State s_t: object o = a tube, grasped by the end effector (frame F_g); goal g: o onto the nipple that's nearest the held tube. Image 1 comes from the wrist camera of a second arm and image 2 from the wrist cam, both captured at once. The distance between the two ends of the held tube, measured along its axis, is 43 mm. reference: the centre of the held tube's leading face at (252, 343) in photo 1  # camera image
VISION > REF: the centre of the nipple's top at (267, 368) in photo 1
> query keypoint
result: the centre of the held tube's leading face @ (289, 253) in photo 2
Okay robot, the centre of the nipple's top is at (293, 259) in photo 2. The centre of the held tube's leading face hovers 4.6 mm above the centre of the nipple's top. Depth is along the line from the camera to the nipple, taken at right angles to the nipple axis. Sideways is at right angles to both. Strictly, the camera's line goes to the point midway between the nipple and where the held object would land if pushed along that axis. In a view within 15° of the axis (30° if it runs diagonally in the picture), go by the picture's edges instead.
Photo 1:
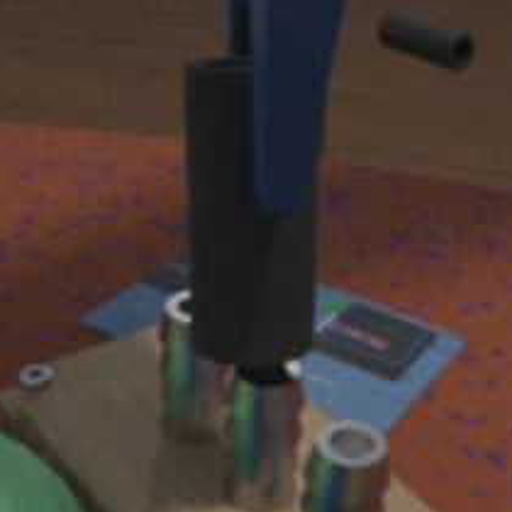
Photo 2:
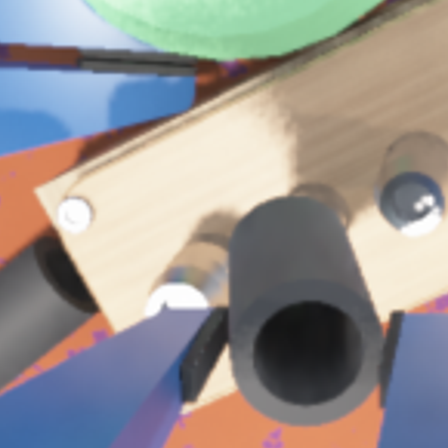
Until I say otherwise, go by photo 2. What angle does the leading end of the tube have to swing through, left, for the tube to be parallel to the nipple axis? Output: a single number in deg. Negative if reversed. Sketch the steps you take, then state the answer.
Leading end at (289, 253)
30 mm back along its center line: (302, 318)
If it were straight, that would be at (254, 320)
The difference has a component of 41.2 px right
At about 7.69 px/mm, that's 41.2 / 7.69 = 5.4 mm
Its rear end leans asin(5.4 / 30) = 10° that way, so its leading end points left
Answer: -10

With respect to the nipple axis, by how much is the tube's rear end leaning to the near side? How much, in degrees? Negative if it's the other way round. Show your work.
Leading end at (289, 253)
30 mm back along its center line: (302, 318)
If it were straight, that would be at (254, 320)
The difference has a component of 21.4 px to the near side
At about 7.2 px/mm, that's 21.4 / 7.2 = 3.0 mm
Its rear end leans asin(3.0 / 30) = 6° that way, so its leading end points to the far side
Answer: 6

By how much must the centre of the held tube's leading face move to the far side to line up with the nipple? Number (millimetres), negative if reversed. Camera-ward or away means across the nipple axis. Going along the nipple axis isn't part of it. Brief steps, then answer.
Photo 2: leading end at (289, 253), nipple at (293, 259)
Photo 1: leading end at (252, 343), nipple at (267, 368)
Let g be the gap along the axis, d the offset away from photo 2's camera, and s the offset to the right in photo 2
s ≈ -0.9 mm
In photo 2 it looks -0.6 mm out along the axis: 0.33 g + 0.94 d + 0.01 s = -0.6
In photo 1 it looks 3.7 mm out along the axis: 0.81 g - 0.17 d + 0.55 s = 3.7
Solving: g = 4.7 mm, d = -2.3 mm
Answer: 2.3
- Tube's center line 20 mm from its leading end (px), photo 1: (252, 217)
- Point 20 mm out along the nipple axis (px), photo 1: (273, 256)
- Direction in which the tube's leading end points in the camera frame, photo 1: [0.03, 0.86, 0.51]
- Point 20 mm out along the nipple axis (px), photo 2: (271, 301)
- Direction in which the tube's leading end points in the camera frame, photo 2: [-0.14, -0.19, 0.97]
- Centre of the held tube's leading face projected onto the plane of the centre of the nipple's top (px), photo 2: (294, 245)
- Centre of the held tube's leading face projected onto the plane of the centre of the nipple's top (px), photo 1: (251, 367)
